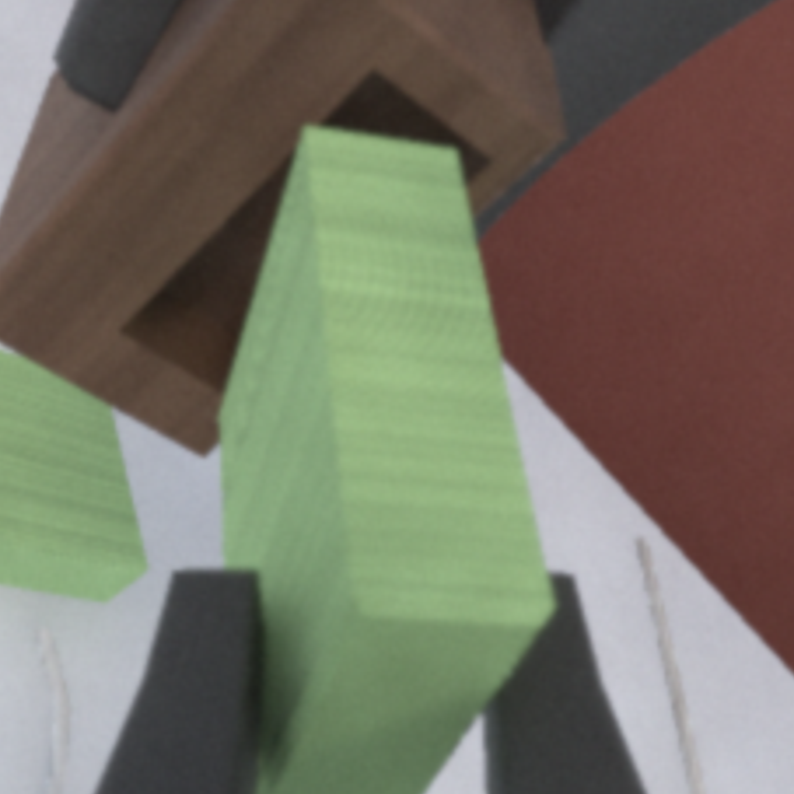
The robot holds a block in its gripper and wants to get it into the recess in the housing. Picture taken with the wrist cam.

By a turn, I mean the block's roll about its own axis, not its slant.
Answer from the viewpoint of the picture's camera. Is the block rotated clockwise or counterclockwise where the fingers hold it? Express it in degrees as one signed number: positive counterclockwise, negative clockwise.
-15
